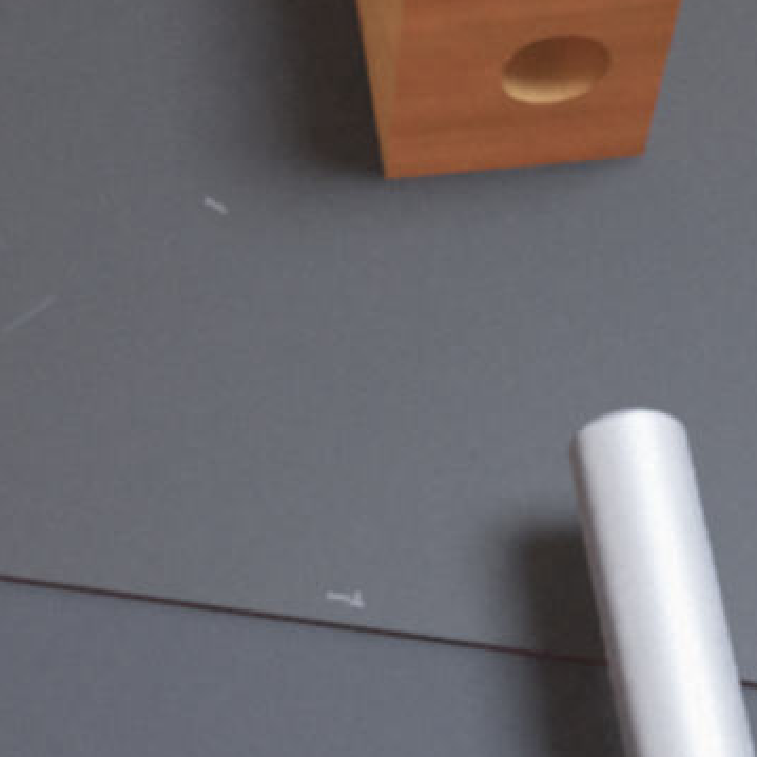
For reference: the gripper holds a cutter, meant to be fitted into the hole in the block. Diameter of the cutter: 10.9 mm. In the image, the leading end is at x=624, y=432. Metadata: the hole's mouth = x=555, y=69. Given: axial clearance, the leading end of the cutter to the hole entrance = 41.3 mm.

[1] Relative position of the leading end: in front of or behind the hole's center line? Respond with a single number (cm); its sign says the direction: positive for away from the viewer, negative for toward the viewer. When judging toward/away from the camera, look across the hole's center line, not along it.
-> +0.2
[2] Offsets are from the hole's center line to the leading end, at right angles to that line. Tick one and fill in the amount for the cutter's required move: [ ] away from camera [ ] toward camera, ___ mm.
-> Toward camera, 2 mm
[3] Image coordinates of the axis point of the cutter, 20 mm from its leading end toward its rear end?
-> x=662, y=623
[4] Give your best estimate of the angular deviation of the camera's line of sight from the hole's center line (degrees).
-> 55 degrees
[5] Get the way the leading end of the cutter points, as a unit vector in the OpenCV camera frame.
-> [-0.07, -0.87, 0.48]
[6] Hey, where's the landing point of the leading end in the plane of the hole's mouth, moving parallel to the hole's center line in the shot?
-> x=552, y=79
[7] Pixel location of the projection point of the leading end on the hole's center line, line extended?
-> x=626, y=423
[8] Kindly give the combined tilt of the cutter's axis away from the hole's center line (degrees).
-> 0 degrees
